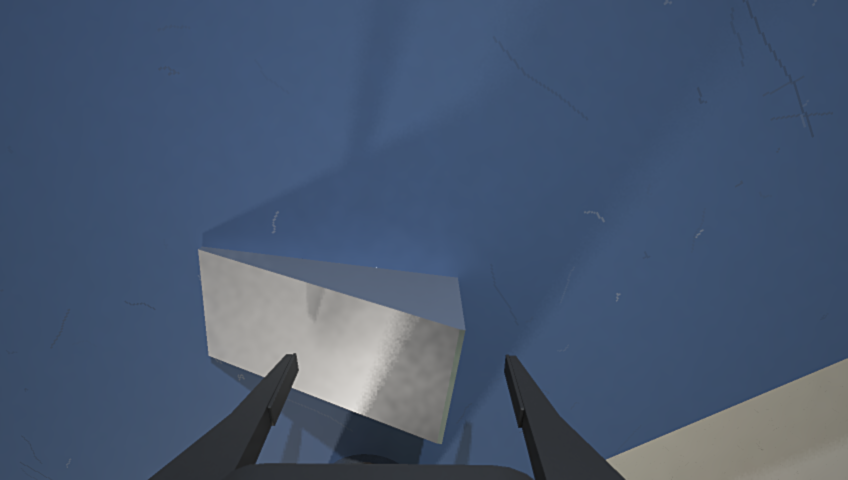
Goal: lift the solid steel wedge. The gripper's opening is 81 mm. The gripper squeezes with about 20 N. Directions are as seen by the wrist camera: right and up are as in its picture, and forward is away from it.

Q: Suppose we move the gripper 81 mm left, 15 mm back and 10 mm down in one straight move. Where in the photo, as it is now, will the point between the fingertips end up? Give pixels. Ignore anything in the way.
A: (171, 402)

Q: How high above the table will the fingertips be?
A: 46 mm

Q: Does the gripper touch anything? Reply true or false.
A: true

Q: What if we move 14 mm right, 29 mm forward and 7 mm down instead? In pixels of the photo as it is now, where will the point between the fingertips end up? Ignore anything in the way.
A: (434, 356)
